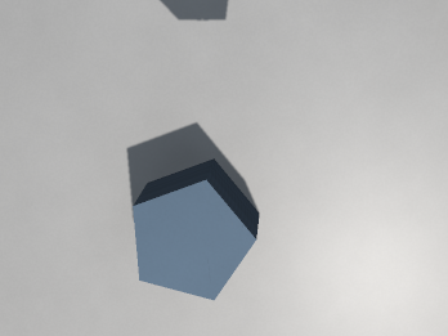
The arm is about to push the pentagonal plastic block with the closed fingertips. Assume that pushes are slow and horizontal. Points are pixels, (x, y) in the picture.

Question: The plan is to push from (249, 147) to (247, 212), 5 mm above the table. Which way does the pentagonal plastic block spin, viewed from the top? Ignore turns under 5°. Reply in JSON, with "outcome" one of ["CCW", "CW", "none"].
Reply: {"outcome": "CW"}
